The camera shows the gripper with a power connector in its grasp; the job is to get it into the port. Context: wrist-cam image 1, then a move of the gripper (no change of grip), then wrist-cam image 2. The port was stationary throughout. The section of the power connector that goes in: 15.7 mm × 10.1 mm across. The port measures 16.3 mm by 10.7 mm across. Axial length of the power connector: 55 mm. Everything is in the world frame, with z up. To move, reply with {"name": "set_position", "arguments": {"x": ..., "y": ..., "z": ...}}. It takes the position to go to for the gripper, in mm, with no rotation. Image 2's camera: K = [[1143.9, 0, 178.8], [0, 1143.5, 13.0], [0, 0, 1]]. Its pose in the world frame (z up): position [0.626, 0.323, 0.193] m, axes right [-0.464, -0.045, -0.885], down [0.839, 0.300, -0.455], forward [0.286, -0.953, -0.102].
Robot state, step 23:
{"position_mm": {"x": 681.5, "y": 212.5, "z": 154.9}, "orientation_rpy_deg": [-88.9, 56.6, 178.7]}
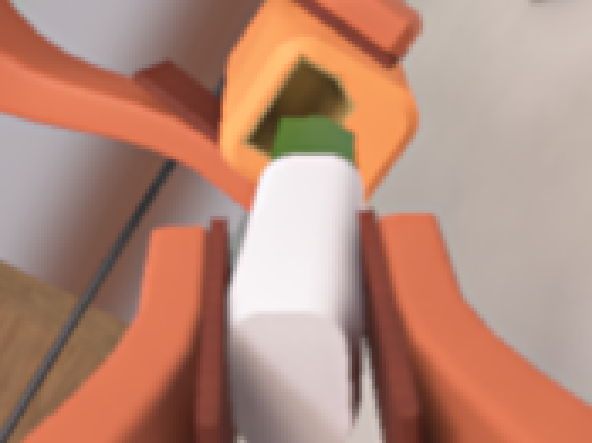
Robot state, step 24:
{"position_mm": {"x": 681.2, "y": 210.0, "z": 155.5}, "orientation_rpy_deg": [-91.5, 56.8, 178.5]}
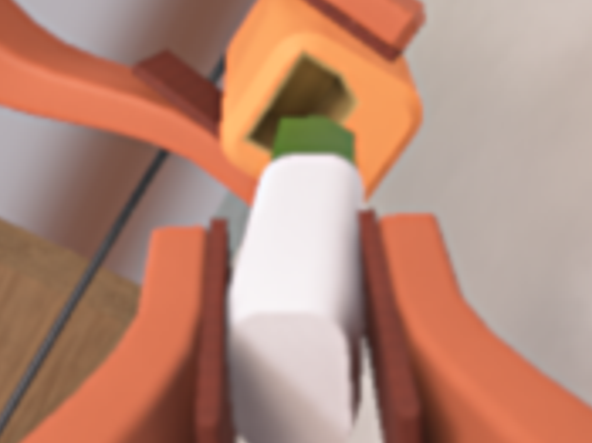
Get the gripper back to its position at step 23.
{"name": "set_position", "arguments": {"x": 681.5, "y": 212.5, "z": 154.9}}
